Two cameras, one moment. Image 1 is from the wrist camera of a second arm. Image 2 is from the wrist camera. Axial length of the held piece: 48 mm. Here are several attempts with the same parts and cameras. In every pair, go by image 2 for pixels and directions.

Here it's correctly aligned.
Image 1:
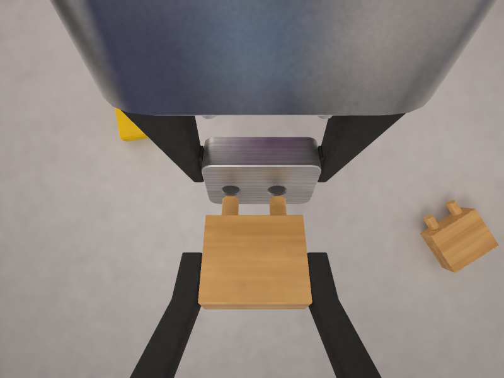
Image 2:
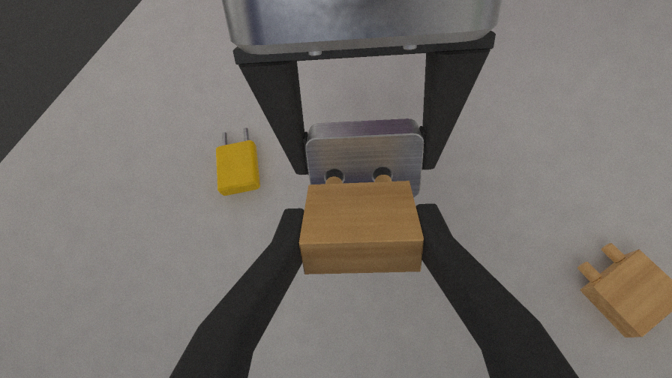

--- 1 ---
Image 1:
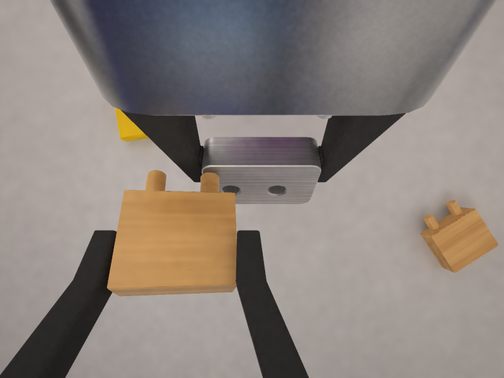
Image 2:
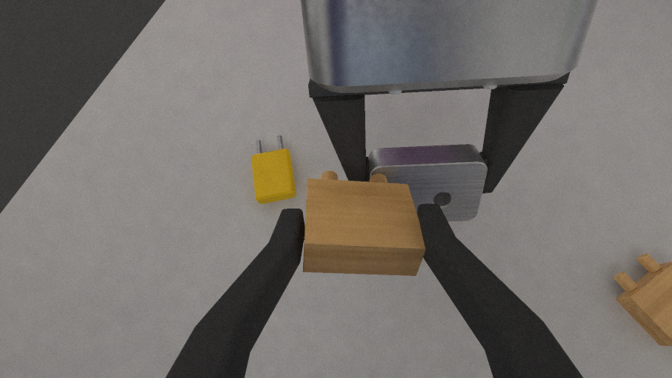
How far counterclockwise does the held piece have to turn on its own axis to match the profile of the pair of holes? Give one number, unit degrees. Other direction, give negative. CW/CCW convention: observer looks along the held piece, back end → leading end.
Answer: 9.6
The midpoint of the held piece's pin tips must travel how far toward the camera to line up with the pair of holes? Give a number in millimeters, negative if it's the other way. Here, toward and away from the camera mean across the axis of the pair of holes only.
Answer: -19.9
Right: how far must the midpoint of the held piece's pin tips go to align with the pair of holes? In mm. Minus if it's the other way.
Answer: 28.5
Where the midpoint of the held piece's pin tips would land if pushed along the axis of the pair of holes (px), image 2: (353, 176)
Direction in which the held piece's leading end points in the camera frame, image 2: [-0.03, -0.63, 0.78]
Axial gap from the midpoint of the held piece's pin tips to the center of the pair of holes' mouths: 1.3 mm

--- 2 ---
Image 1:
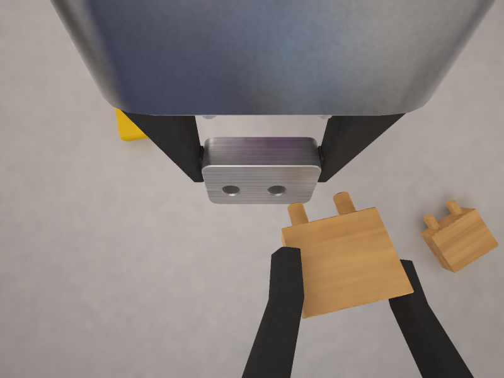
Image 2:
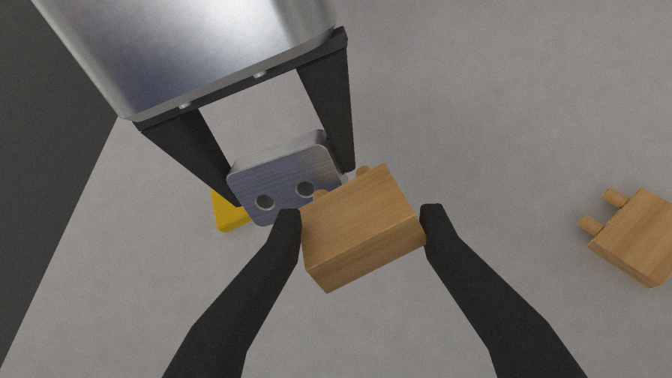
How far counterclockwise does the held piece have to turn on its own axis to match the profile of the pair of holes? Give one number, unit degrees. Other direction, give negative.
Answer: -5.6
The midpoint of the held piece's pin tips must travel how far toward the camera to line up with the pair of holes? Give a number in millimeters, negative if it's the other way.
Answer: -15.6
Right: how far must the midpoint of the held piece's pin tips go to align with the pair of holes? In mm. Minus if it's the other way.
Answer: -26.1
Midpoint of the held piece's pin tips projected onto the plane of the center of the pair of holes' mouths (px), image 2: (342, 178)
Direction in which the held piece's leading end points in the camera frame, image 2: [-0.18, -0.54, 0.82]
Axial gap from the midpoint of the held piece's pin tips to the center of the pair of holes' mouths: 5.2 mm

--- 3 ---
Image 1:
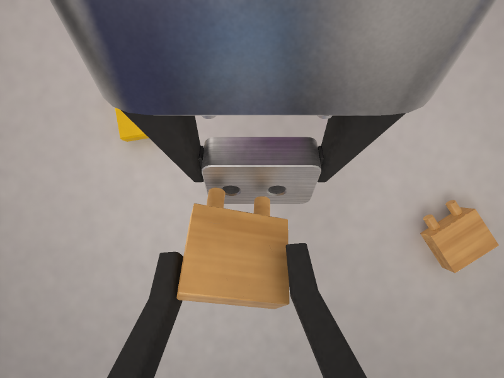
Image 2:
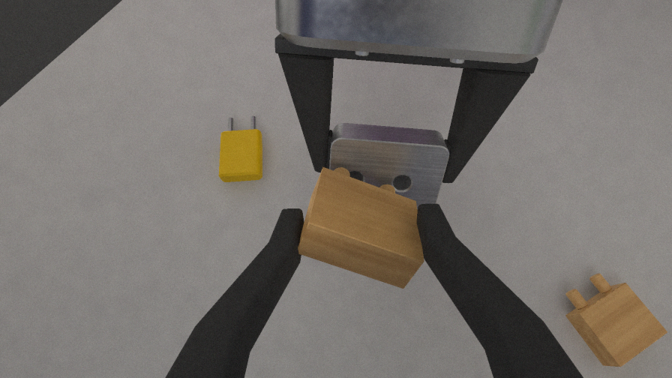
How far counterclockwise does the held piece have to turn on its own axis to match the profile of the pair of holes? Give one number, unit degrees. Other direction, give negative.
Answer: 16.4
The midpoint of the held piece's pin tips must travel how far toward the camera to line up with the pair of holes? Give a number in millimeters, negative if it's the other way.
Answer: -2.0
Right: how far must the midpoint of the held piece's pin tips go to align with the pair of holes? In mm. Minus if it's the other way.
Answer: 6.5
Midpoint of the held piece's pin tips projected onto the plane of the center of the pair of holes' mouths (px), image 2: (364, 178)
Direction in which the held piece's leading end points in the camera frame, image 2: [0.10, -0.57, 0.82]
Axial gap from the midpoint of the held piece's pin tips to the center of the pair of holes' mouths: 3.0 mm

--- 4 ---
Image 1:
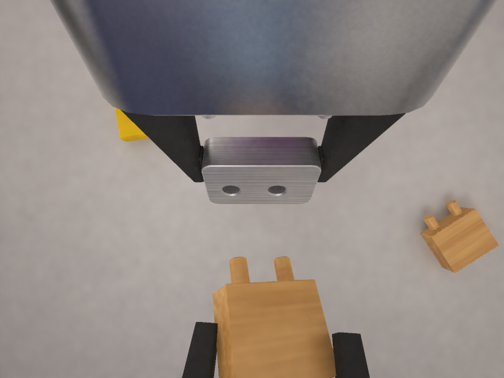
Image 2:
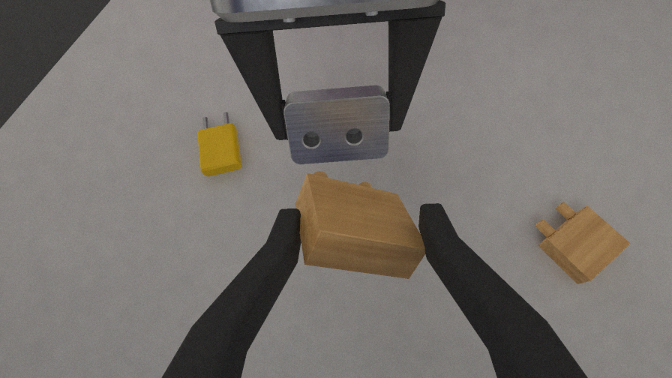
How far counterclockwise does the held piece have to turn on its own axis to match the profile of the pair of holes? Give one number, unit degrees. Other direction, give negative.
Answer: 25.2
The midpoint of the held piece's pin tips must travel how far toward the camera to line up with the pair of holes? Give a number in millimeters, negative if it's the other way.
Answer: 7.2
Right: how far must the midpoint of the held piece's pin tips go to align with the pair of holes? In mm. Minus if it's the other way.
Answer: -2.7
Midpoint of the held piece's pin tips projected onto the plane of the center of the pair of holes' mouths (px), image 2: (338, 150)
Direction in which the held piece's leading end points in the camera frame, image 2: [-0.18, -0.55, 0.81]
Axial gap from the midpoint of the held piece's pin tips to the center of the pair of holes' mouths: 31.4 mm
